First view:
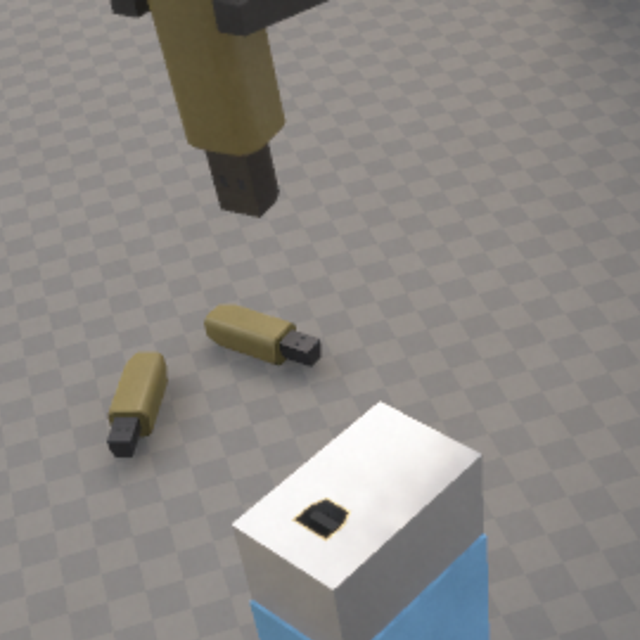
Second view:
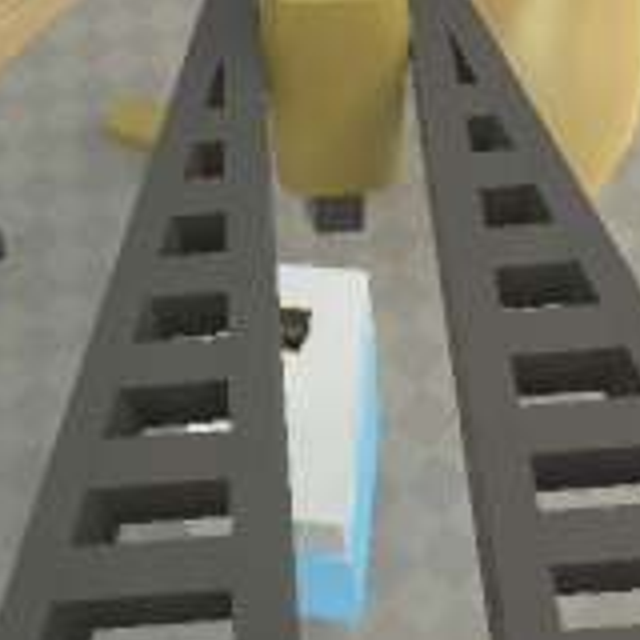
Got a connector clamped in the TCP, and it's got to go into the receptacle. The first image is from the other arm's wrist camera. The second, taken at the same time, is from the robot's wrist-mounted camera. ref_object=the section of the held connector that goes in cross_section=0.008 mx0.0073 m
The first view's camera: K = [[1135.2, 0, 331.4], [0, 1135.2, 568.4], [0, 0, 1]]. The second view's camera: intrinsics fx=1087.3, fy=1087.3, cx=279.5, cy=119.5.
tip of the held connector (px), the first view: (253, 202)
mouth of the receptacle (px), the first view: (323, 517)
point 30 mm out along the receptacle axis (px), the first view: (302, 399)
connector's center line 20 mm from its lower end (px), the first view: (224, 83)
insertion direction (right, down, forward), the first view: [0.12, 0.65, 0.75]
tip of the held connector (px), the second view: (337, 207)
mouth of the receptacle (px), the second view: (284, 328)
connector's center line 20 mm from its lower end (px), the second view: (335, 112)
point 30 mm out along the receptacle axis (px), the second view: (266, 251)
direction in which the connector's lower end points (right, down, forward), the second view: [0.05, 0.58, 0.82]
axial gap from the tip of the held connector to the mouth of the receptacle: 59.8 mm
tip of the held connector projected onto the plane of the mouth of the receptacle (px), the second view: (354, 379)
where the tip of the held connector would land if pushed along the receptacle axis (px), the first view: (303, 466)

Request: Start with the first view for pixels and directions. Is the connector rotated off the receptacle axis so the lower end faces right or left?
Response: right

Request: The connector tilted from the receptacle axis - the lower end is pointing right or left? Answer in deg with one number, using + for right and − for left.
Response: +2.8

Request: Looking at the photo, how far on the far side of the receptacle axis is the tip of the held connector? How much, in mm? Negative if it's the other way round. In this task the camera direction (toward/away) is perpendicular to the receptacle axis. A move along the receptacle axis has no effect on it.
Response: +14.9

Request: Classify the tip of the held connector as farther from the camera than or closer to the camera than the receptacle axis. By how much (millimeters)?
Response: 14.9 mm farther

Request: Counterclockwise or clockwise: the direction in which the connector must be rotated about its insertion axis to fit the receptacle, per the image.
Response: clockwise

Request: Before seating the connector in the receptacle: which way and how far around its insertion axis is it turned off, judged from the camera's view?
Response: counterclockwise 10.9°

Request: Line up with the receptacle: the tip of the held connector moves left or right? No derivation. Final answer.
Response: right

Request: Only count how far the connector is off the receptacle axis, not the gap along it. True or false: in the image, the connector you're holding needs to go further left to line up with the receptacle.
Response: False

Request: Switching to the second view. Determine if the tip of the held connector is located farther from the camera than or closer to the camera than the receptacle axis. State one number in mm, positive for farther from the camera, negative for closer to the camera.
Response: -11.0
